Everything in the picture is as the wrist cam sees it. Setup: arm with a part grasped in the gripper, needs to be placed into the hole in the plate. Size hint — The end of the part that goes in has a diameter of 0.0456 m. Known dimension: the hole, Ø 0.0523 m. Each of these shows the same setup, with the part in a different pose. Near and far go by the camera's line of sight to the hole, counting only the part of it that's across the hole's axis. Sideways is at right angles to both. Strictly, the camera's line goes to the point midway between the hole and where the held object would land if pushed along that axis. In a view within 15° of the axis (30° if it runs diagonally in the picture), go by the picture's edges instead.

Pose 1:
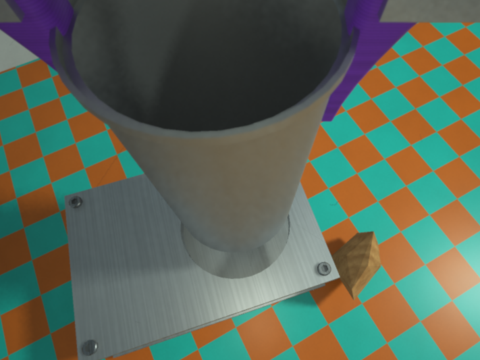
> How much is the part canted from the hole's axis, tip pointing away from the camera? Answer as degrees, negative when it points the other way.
-1
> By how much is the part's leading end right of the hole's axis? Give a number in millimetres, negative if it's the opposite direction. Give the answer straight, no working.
2.1
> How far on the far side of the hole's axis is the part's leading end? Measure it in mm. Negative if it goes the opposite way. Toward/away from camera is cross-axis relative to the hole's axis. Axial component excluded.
2.7
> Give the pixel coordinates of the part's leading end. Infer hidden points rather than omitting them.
(234, 197)
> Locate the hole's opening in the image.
(235, 222)
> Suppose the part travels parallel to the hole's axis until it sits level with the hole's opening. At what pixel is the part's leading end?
(238, 216)
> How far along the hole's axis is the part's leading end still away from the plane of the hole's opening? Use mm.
24.7 mm

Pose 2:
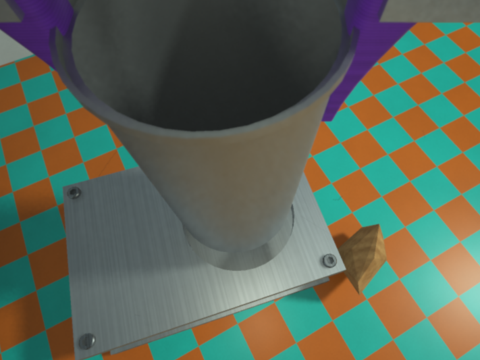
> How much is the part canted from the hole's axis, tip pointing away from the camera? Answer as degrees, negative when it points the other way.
0
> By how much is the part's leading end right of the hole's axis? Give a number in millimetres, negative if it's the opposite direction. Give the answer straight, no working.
-0.5
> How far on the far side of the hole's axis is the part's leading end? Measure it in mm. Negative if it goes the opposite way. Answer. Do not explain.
0.1
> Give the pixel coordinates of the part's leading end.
(234, 197)
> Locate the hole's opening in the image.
(238, 214)
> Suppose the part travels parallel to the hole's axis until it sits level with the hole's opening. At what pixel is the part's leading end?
(237, 213)
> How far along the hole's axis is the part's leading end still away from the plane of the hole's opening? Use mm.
19.8 mm

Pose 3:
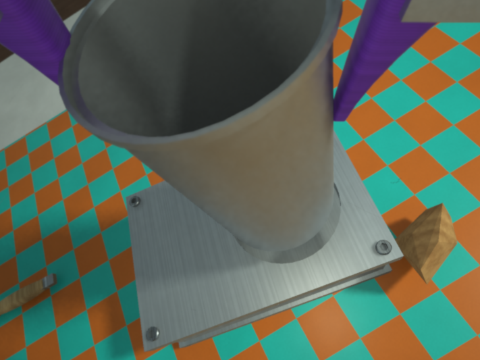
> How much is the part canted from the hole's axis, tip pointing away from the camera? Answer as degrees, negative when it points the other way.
0
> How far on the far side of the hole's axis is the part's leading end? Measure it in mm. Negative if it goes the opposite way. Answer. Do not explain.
-2.5
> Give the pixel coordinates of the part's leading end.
(275, 195)
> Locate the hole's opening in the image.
(282, 206)
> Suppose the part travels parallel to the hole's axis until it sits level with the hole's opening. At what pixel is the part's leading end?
(283, 211)
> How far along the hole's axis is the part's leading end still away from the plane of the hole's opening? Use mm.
18.8 mm

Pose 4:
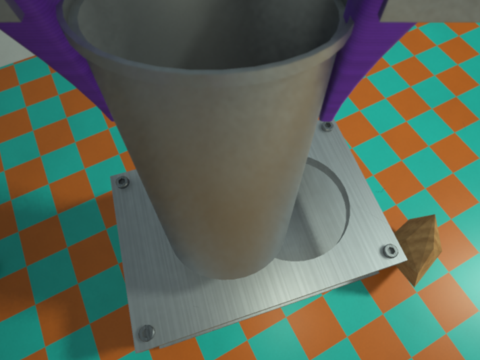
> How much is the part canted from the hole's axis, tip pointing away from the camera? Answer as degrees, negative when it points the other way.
-13
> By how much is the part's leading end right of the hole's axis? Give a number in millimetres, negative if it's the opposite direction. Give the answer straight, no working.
-26.3
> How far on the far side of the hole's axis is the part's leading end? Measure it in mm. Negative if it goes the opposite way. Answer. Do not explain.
-16.3
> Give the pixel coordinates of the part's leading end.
(228, 223)
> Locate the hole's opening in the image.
(292, 203)
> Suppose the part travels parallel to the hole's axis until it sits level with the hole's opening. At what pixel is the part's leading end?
(230, 234)
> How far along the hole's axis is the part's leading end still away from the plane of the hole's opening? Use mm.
15.7 mm
